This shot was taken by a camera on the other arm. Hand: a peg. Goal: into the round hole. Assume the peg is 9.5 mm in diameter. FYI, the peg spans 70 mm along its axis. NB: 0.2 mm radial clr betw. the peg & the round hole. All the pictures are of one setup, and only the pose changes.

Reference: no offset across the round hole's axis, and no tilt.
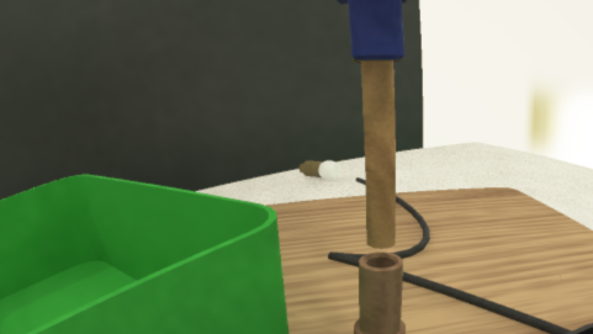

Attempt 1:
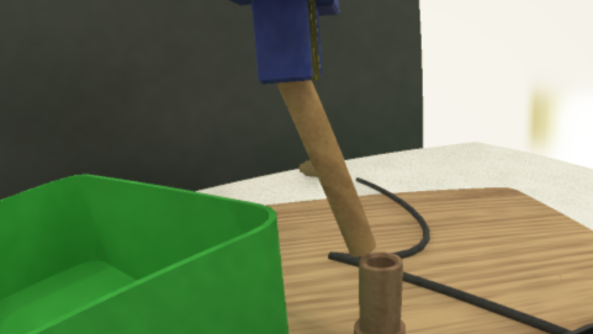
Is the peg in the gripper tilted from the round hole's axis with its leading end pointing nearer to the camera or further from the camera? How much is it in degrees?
Further, 6°
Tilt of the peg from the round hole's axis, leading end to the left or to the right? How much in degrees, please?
Right, 18°
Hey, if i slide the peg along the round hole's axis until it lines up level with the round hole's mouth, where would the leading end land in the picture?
(363, 260)
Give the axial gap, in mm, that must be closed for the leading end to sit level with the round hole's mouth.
4 mm

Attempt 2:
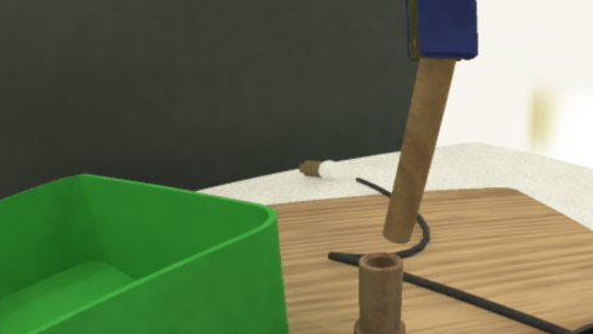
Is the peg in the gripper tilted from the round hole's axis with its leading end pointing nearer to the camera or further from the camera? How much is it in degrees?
Further, 13°
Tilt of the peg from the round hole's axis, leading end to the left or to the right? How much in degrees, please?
Left, 11°
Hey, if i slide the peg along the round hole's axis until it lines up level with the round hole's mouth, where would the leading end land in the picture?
(396, 260)
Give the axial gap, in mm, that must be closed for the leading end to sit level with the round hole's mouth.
9 mm
